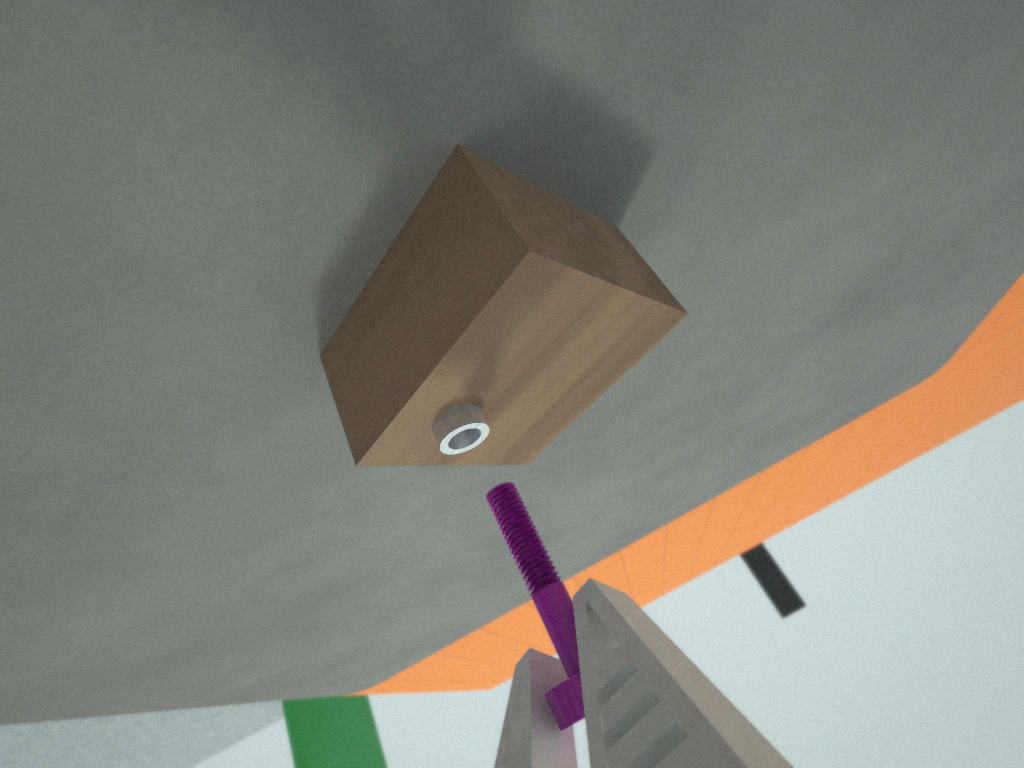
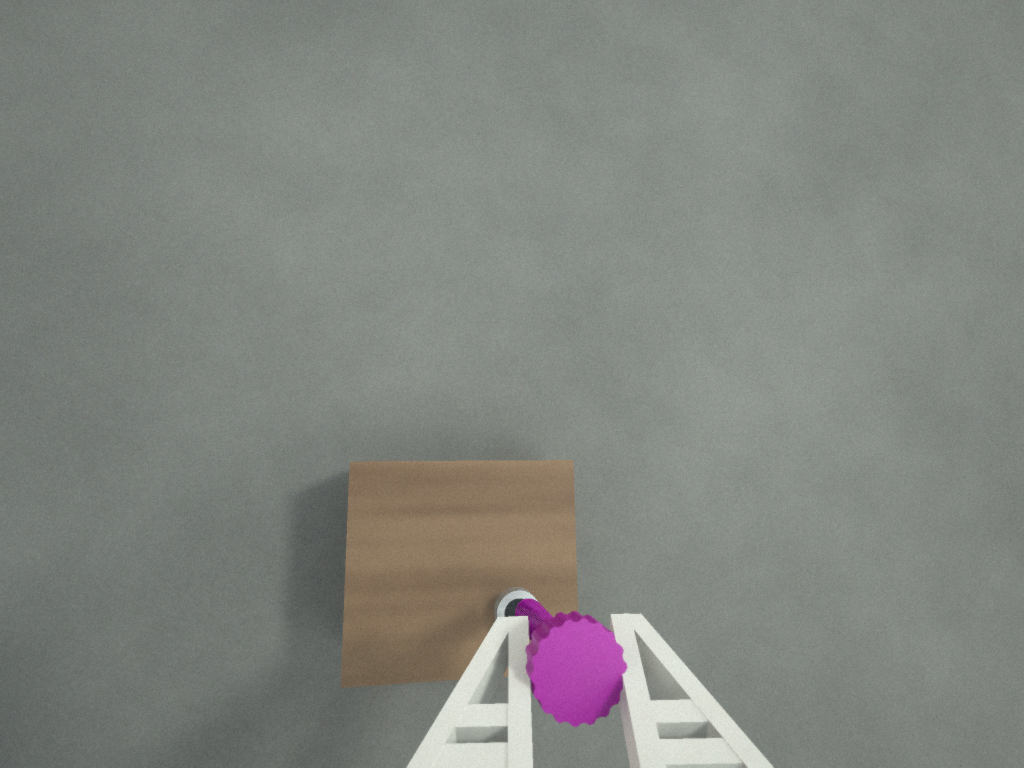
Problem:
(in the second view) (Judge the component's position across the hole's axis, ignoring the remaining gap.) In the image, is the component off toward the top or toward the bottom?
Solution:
Top
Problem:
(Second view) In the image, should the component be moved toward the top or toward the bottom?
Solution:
Bottom
